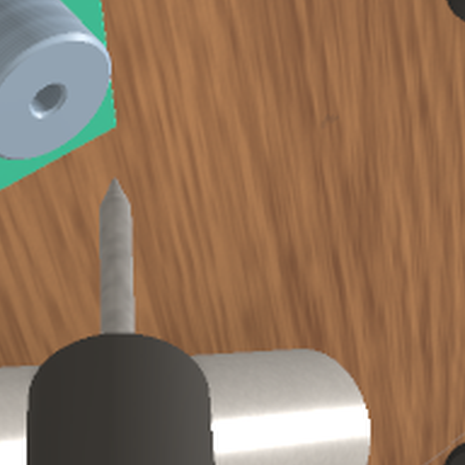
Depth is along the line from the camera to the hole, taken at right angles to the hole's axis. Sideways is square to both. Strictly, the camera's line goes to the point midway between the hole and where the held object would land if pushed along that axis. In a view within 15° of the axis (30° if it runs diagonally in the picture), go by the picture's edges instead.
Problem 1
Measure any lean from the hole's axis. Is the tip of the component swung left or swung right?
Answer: It's swung right.
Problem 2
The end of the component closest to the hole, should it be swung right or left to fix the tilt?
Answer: It should be swung left.
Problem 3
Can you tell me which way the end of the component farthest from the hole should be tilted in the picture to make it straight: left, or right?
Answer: Right
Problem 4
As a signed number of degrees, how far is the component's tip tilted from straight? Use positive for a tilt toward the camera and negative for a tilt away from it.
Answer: -24°
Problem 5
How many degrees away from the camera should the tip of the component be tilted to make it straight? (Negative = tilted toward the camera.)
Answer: -24°
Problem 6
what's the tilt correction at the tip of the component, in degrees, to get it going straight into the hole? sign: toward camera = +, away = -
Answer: +24°
